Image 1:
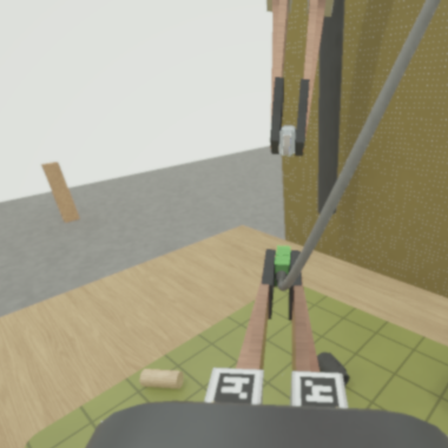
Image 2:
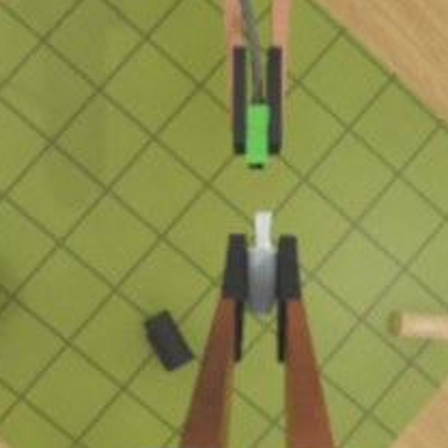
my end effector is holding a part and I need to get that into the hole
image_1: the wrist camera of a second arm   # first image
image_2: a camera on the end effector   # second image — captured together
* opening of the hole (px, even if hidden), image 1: x=283, y=257
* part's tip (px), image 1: x=286, y=145
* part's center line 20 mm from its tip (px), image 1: x=287, y=140
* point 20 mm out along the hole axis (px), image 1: x=284, y=243
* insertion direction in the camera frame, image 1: [-0.05, 0.52, -0.85]
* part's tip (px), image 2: x=263, y=214
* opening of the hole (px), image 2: x=256, y=166
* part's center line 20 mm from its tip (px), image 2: x=261, y=274
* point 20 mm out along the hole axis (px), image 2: x=254, y=212
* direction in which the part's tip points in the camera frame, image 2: [0.03, -1.00, -0.03]
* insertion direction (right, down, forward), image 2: [0.03, -1.00, -0.02]
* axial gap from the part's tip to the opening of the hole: 28.8 mm
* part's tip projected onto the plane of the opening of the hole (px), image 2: x=265, y=127
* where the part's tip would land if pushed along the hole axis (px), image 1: x=284, y=154
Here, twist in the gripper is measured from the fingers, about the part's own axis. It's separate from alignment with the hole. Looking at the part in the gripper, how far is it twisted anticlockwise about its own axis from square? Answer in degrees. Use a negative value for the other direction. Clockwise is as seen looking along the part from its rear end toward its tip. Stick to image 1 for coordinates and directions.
0.0
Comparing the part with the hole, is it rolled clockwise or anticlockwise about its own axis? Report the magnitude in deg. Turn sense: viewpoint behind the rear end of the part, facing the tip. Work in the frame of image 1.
1.4° anticlockwise
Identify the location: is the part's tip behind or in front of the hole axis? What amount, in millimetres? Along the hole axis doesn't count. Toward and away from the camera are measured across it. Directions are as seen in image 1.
61.7 mm in front
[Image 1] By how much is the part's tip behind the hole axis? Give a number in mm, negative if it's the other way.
-61.7
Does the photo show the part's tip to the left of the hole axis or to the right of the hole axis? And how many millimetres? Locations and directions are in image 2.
3.2 mm right
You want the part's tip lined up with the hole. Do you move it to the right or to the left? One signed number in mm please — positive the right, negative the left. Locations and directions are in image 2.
-3.2
